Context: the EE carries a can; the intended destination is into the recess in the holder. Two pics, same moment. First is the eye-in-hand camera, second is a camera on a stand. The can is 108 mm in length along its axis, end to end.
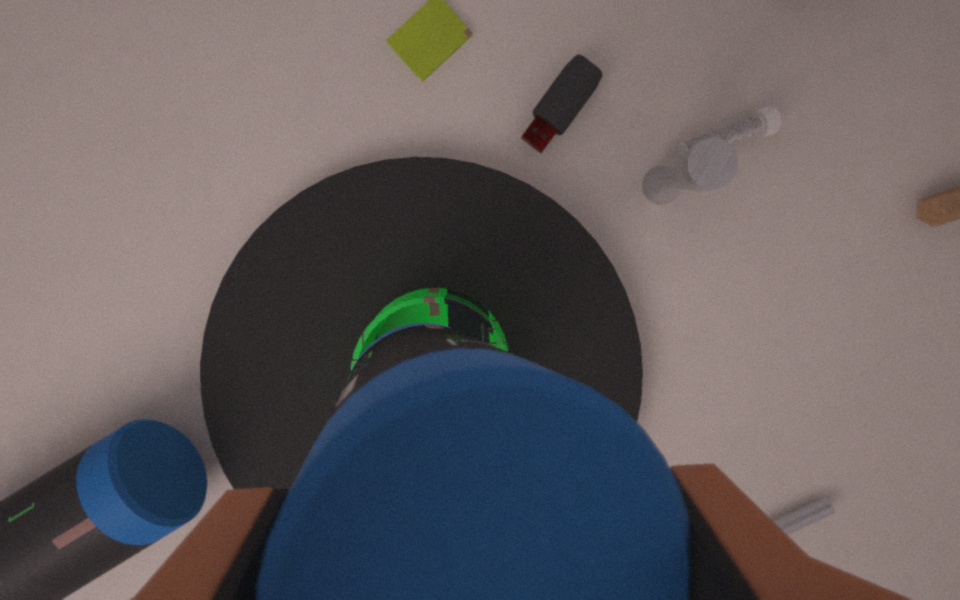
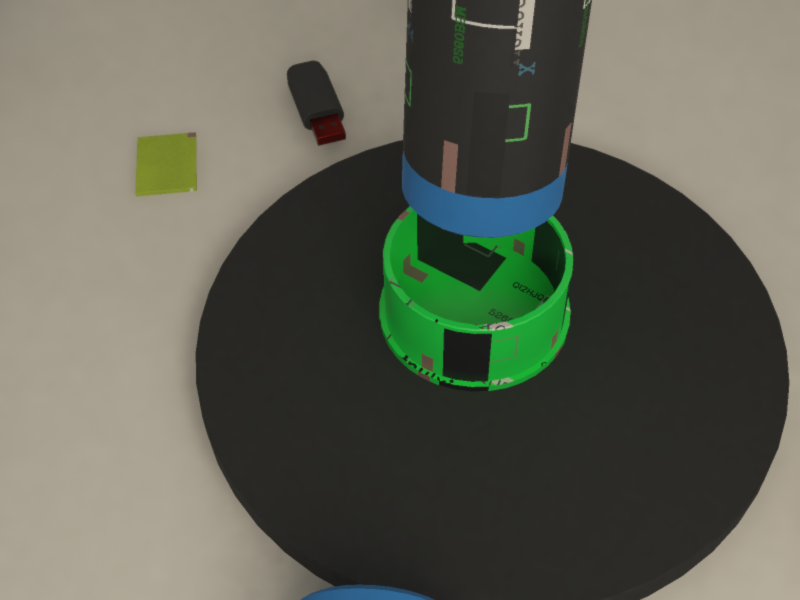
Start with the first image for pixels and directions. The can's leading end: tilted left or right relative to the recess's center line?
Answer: Left
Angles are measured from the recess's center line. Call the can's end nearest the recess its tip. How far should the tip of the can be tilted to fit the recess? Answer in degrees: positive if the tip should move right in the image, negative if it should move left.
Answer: +9.2°
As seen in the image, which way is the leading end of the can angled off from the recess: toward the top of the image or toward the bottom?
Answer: bottom
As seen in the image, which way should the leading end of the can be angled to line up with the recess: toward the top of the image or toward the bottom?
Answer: top
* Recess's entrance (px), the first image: [430, 376]
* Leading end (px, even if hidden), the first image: [423, 398]
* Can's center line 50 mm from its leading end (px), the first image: [439, 442]
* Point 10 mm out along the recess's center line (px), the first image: [429, 382]
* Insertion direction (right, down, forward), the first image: [-0.03, -0.07, 1.00]
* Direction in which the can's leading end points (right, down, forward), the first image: [-0.19, 0.00, 0.98]
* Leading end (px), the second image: [481, 191]
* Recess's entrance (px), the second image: [477, 254]
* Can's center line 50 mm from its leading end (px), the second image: [494, 48]
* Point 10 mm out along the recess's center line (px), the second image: [479, 234]
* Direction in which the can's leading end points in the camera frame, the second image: [-0.03, 0.74, 0.67]
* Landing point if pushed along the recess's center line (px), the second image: [477, 254]
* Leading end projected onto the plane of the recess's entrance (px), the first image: [430, 376]
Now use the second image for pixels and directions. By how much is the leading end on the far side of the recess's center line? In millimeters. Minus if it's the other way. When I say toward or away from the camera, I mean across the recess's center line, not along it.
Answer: -0.4
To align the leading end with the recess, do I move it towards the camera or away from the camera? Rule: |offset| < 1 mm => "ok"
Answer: ok
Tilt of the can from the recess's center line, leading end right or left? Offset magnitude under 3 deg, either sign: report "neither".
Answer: neither
